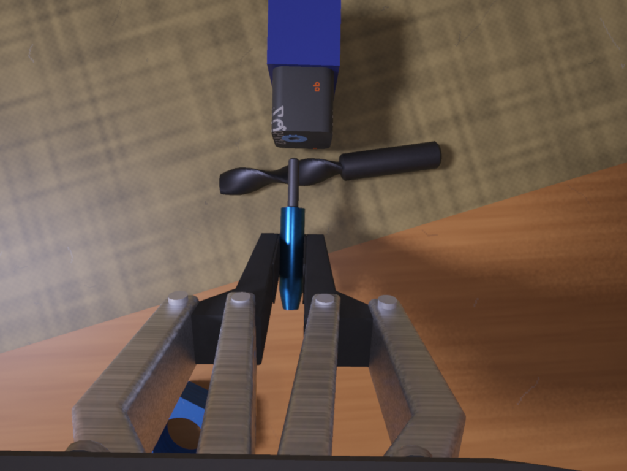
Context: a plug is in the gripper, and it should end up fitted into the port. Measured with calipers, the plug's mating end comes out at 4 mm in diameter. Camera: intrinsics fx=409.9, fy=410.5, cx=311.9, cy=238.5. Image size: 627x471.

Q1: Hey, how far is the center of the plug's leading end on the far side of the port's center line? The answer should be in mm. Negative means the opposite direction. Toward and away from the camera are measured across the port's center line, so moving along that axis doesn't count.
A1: 0.0
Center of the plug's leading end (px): (294, 158)
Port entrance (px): (294, 138)
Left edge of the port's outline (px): (288, 138)
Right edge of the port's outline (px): (300, 138)
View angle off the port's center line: 75.3 degrees
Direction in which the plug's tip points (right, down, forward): [0.02, -1.00, 0.02]
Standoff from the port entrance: 7.4 mm
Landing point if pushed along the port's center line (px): (294, 138)
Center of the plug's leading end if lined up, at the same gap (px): (294, 158)
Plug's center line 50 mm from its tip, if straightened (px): (291, 296)
